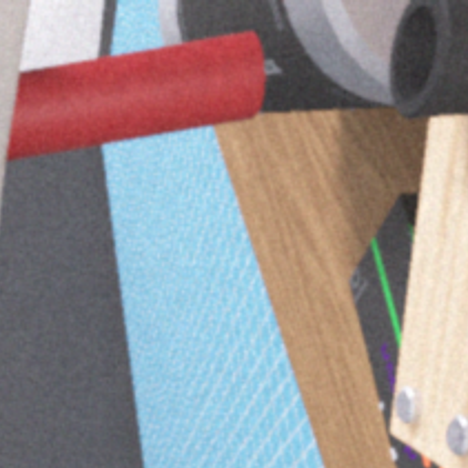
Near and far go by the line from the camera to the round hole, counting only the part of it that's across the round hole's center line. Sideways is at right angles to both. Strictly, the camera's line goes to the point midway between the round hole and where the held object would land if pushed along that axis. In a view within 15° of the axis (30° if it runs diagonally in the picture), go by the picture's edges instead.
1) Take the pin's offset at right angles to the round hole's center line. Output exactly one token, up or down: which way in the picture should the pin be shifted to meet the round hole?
up
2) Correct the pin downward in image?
No
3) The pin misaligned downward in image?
Yes
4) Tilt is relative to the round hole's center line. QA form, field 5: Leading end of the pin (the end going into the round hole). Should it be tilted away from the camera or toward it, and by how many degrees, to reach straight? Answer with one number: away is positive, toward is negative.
-3°
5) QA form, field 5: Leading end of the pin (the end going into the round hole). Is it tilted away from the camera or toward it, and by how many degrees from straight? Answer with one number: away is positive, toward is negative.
3°
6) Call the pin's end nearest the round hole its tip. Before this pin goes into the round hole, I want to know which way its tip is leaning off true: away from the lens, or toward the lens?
Away from the lens
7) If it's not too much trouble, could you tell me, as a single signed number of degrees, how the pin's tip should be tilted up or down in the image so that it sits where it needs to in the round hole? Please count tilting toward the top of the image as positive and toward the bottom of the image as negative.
-5°
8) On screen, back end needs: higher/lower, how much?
Higher, 5°
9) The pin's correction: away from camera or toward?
Toward the camera.
